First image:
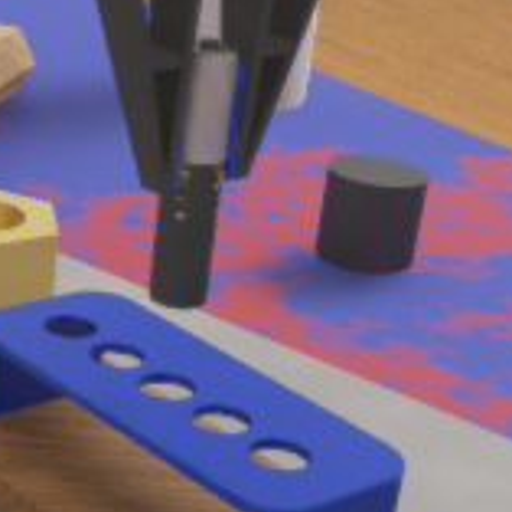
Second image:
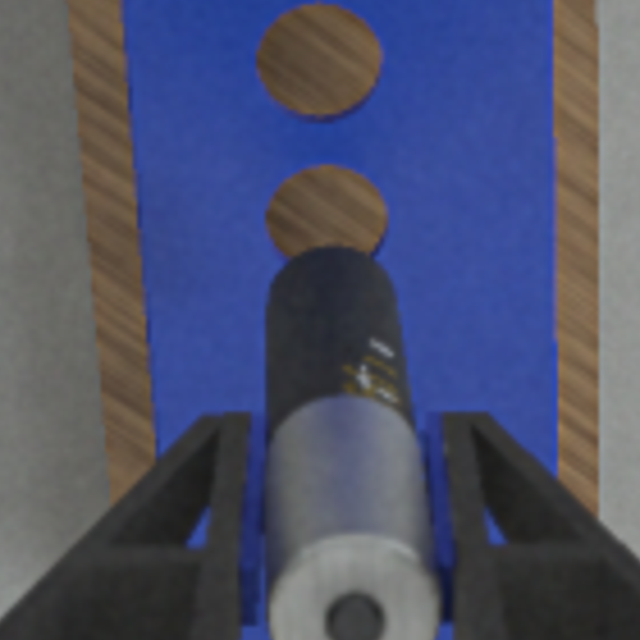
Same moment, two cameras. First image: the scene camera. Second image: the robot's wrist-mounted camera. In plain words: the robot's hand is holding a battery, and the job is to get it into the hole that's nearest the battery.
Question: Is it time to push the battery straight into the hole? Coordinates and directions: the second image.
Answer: Yes. It's lined up and straight, so slide it straight in.
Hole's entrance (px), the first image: (167, 385)
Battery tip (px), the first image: (177, 299)
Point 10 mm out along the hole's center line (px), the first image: (173, 335)
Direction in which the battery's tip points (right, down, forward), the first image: [-0.09, 0.88, 0.47]
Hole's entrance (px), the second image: (326, 223)
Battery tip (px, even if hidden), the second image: (331, 303)
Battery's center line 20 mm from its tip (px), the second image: (340, 422)
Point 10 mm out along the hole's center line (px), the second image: (329, 269)
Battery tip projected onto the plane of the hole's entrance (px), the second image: (326, 222)
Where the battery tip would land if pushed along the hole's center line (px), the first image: (166, 385)

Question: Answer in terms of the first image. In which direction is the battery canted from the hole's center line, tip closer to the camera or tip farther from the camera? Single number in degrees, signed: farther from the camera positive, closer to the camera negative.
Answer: 0
